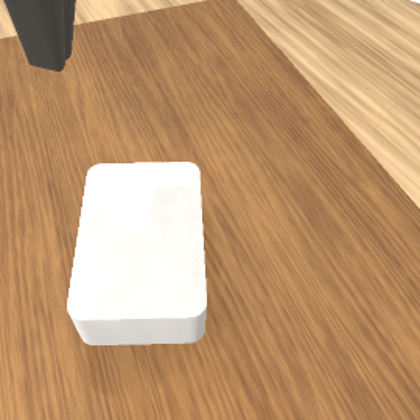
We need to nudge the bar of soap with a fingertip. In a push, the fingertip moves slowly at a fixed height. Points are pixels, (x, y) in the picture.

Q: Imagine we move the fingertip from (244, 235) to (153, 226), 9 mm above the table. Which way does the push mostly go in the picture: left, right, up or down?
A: left

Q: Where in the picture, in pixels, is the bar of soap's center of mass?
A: (143, 247)

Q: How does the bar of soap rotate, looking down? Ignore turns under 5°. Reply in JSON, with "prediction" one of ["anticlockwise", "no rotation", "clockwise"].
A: {"prediction": "anticlockwise"}
